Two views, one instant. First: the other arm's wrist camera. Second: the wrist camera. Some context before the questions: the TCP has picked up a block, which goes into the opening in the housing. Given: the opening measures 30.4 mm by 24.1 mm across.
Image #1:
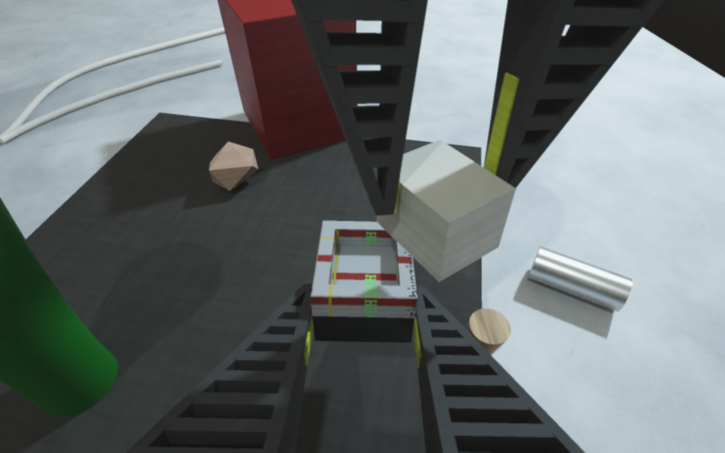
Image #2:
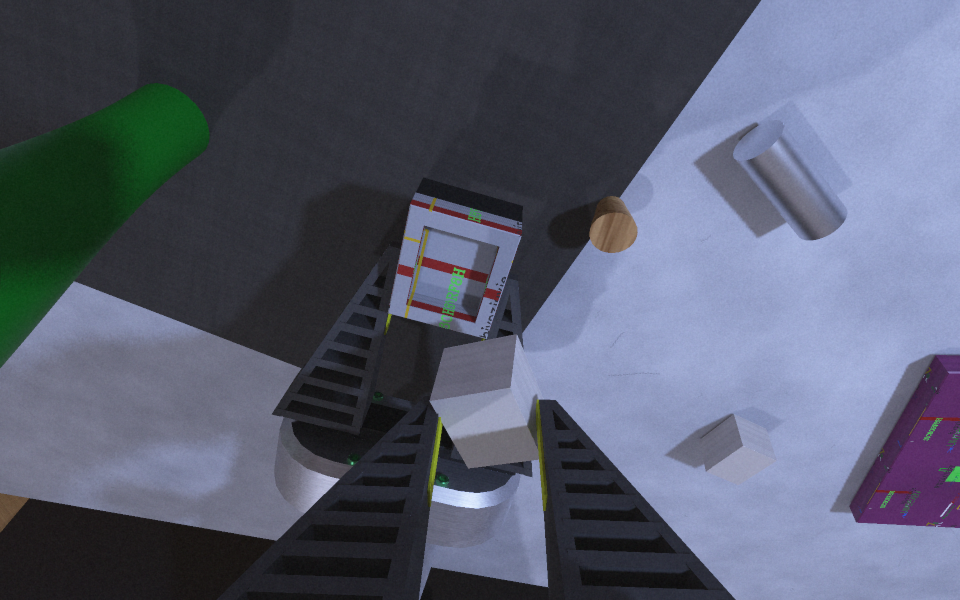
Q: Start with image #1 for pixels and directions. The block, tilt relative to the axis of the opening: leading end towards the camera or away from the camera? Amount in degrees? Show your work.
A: If it were straight, the block would be seen about 52° from end-on
It's seen about 47° from end-on
Its rear end leans 52 - 47 = 5° towards the camera, so its leading end points away from the camera
Final answer: Away, 5°
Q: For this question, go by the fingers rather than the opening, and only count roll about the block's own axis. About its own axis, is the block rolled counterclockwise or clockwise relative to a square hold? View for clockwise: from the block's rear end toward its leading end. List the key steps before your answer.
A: Across its leading end, its midline runs from [405, 208] to [470, 264]
Square in the fingers, that would run from [420, 204] to [453, 270]
So it's rolled about 21° counterclockwise
Final answer: Counterclockwise
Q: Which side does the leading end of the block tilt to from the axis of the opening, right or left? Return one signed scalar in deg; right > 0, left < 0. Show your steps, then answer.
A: Leading end at [435, 234]
20 mm back along its center line: [443, 180]
If it were straight, that would be at [444, 177]
The difference has a component of 1.5 px left
At about 3.76 px/mm, that's 1.5 / 3.76 = 0.4 mm
Its rear end leans asin(0.4 / 20) = 1° that way, so its leading end points right
Final answer: 1
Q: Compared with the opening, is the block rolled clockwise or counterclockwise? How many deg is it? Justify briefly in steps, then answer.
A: Across its leading end, its midline runs from [405, 208] to [470, 264]
Matched to the opening, that would run from [430, 203] to [441, 271]
So it's rolled about 35° counterclockwise
Final answer: Counterclockwise, 35°
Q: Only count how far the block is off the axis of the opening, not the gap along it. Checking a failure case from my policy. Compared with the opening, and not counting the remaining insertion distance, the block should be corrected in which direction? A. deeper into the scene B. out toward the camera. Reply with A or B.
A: A
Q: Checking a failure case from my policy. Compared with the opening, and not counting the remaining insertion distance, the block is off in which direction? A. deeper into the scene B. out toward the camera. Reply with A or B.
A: B
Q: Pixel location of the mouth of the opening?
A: [364, 255]
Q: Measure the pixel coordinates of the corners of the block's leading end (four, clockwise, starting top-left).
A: [376, 222], [432, 196], [498, 247], [439, 282]
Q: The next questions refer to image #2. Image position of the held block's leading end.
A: [496, 376]
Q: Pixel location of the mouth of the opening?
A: [450, 277]
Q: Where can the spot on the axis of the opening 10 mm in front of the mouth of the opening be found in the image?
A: [446, 293]
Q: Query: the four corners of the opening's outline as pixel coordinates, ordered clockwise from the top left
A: [423, 225], [499, 246], [475, 323], [405, 305]
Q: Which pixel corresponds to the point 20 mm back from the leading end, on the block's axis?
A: [488, 427]
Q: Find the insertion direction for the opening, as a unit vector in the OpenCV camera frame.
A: [0.07, -0.54, 0.84]
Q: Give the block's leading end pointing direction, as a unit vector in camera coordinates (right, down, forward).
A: [0.12, -0.60, 0.79]
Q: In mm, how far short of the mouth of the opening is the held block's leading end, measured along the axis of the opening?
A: 23.2 mm
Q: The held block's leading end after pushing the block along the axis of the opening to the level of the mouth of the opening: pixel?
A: [499, 332]
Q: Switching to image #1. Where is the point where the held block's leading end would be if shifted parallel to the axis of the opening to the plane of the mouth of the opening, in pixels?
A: [427, 288]
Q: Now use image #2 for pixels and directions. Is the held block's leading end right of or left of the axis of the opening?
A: Right
